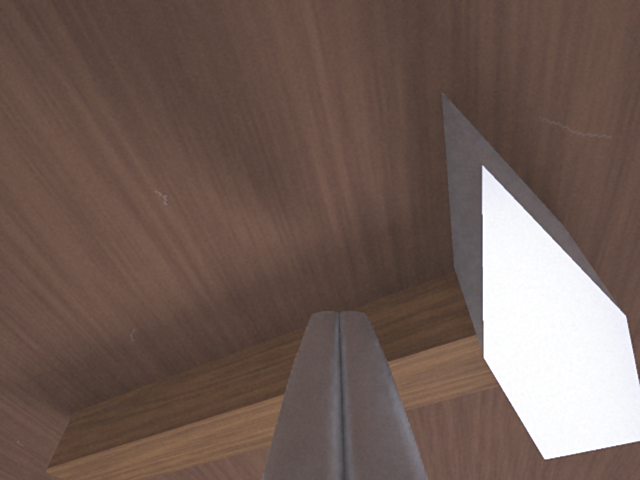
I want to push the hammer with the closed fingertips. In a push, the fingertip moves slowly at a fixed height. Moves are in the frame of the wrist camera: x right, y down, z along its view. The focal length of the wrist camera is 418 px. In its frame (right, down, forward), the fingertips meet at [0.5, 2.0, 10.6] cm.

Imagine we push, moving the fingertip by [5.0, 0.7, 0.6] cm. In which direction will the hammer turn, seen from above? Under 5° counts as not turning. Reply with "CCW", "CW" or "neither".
neither
